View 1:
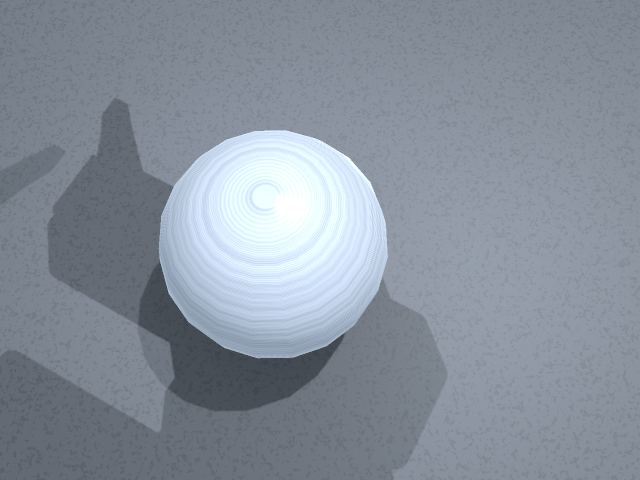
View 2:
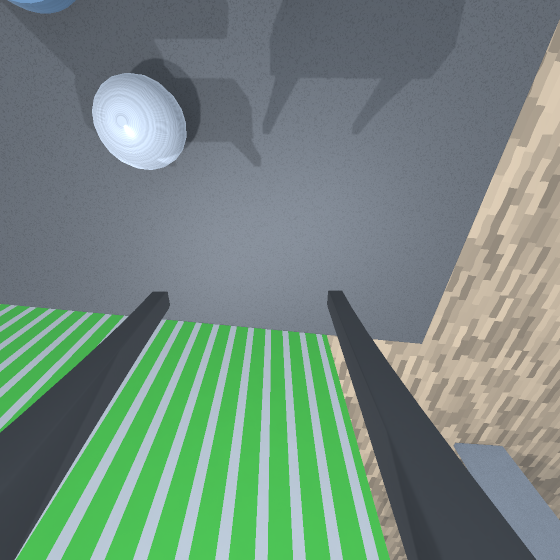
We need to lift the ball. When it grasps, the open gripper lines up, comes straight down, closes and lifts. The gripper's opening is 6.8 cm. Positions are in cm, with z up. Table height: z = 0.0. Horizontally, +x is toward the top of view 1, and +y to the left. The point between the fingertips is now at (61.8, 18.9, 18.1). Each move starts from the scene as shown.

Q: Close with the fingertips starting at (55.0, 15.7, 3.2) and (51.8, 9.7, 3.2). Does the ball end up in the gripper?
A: No

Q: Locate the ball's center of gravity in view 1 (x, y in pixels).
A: (274, 244)

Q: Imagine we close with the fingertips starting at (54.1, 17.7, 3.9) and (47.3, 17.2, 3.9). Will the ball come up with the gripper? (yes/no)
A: no
